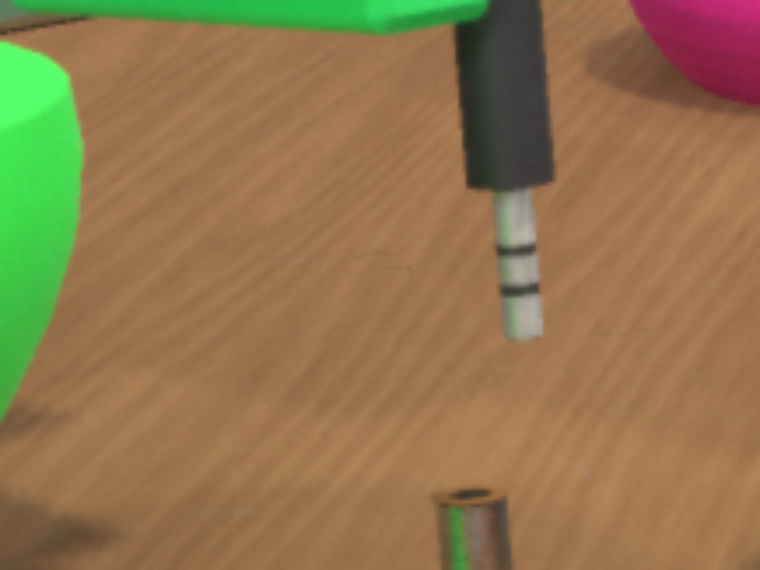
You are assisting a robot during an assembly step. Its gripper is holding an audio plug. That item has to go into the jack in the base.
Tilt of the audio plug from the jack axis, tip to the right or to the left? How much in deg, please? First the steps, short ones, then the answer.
Tip at (523, 339)
20 mm back along its center line: (505, 115)
If it were straight, that would be at (505, 115)
The difference has a component of 0.3 px to the right
At about 11.44 px/mm, that's 0.3 / 11.44 = 0.0 mm
Its rear end leans asin(0.0 / 20) = 0° that way
=> 0 deg
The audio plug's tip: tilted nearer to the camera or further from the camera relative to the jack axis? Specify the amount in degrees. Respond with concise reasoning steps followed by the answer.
If it were straight, the audio plug would be seen about 79° from end-on
It's seen about 79° from end-on
Its rear end leans 79 - 79 = 0°
=> 0 deg
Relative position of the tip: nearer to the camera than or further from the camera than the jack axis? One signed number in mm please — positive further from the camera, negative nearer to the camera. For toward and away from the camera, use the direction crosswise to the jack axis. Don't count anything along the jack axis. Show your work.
Tip at (523, 339), jack at (470, 494)
Gap along the axis ≈ 14.9 mm
Pushed straight in, it lands at (537, 506)
Its miss has a component of 16.7 px nearer to the camera
Scale that way ≈ 2.68 px/mm
Offset = 16.7 / 2.68 = 6.2 mm
=> -6.2
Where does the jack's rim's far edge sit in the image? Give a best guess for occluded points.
(470, 489)
